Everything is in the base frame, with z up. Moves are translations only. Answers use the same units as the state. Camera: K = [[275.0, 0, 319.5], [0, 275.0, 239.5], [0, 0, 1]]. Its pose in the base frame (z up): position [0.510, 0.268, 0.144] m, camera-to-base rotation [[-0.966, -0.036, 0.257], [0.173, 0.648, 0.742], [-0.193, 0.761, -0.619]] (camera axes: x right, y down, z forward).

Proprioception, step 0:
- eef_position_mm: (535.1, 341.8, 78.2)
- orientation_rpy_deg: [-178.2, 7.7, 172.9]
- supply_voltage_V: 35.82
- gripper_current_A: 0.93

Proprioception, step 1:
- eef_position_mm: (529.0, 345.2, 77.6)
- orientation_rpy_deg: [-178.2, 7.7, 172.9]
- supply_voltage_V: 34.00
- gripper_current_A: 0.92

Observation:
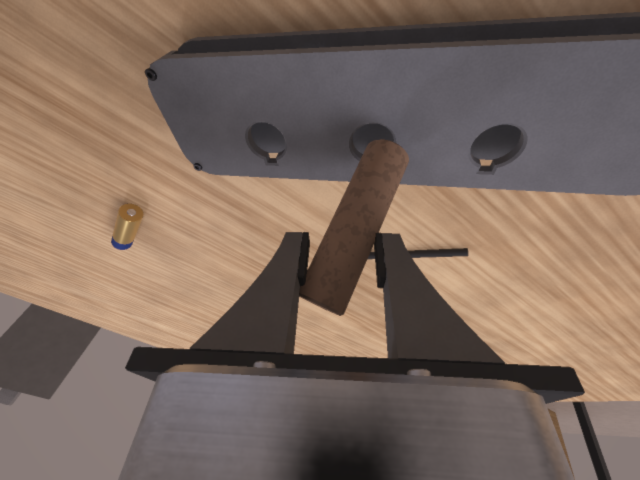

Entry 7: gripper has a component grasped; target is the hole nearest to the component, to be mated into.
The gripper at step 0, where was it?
(535.1, 341.8, 78.2)
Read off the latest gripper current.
0.92 A
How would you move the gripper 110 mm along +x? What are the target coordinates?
(639.0, 345.2, 77.6)
